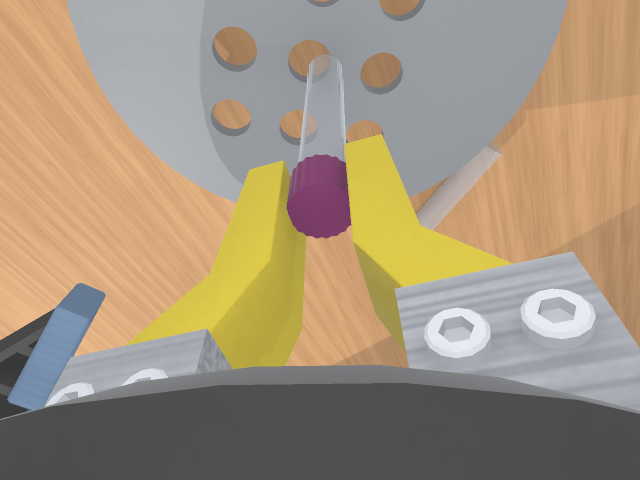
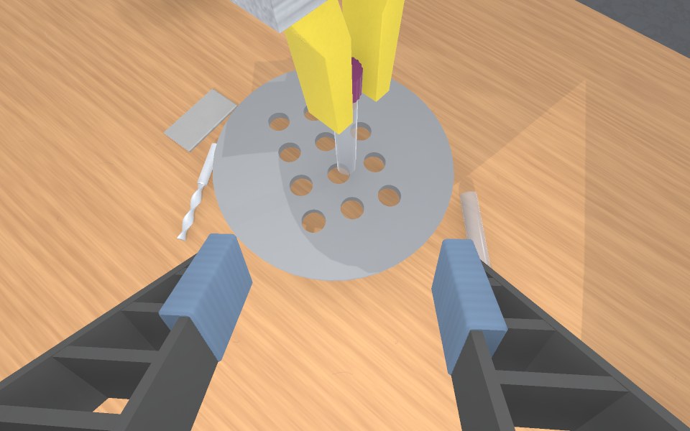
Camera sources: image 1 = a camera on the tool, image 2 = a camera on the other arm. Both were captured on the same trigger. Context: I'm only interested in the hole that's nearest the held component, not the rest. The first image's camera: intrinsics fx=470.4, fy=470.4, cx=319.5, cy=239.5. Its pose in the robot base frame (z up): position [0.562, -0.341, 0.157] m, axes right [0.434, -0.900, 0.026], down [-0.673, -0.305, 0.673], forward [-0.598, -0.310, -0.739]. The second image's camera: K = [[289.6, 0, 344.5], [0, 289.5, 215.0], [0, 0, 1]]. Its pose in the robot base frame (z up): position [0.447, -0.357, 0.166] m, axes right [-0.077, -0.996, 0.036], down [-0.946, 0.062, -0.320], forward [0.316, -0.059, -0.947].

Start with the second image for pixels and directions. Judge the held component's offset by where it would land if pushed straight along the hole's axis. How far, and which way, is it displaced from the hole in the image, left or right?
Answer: 3.9 mm right
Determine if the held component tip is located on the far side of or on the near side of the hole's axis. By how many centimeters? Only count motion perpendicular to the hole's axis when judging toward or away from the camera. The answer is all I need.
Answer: far side, 0.17 cm
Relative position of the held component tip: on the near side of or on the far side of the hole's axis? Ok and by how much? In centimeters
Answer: far side, 0.17 cm
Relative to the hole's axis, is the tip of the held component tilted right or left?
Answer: right
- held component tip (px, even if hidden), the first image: (325, 70)
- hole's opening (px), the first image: (309, 62)
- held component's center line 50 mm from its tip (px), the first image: (322, 170)
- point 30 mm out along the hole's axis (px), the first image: (310, 113)
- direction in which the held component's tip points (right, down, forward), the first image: [0.02, -0.65, 0.76]
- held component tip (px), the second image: (346, 167)
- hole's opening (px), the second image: (338, 173)
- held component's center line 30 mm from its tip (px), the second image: (345, 133)
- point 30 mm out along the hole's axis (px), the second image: (339, 141)
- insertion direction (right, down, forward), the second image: [-0.04, 0.32, 0.95]
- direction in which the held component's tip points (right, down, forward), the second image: [0.02, 0.32, 0.95]
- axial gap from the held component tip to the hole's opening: 0.40 cm
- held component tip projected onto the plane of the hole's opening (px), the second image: (346, 171)
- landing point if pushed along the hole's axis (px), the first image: (324, 64)
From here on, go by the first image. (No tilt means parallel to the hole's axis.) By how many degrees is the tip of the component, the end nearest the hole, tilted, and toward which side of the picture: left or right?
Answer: 2.6° to the right
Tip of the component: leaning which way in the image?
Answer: Right
